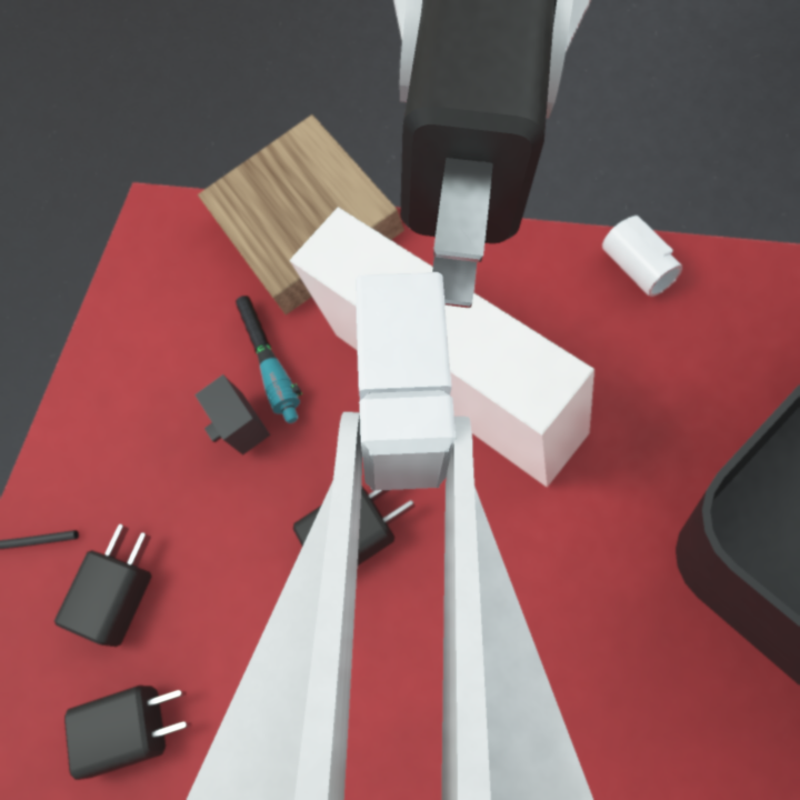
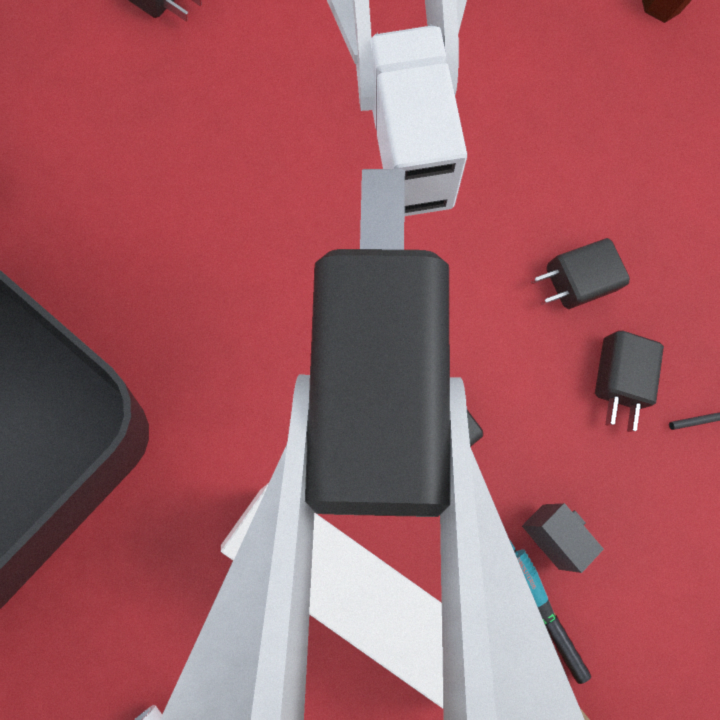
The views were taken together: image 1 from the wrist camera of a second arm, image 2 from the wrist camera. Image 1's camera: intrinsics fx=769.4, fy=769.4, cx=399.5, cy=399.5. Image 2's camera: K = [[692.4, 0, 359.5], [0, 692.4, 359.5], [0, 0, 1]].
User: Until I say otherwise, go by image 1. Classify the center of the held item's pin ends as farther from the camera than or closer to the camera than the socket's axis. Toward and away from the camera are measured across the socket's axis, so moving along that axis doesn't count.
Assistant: Closer

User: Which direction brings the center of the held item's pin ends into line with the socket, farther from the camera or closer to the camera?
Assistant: Farther

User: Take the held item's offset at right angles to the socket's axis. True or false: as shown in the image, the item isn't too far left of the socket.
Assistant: True

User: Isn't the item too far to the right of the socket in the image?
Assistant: Yes

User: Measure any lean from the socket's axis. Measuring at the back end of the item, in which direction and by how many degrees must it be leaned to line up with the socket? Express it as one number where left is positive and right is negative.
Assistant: +10°

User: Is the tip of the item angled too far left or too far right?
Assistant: Too far left
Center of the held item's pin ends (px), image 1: (453,282)
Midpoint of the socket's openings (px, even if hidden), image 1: (397,307)
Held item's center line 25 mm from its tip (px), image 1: (471,134)
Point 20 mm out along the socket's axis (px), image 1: (391,189)
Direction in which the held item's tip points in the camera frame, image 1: [-0.13, 0.93, -0.35]
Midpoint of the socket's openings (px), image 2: (426,190)
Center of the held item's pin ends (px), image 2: (383,189)
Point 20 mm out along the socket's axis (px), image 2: (449,305)
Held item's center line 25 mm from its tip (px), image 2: (380,343)
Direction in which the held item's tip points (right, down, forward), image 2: [0.02, -0.97, 0.22]
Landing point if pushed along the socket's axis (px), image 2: (382,184)
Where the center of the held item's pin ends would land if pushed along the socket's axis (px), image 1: (454,289)

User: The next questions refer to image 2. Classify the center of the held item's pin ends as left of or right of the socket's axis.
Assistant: Left

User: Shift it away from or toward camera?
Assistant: Away

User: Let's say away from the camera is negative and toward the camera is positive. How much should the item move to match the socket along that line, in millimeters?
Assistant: -5.5 mm
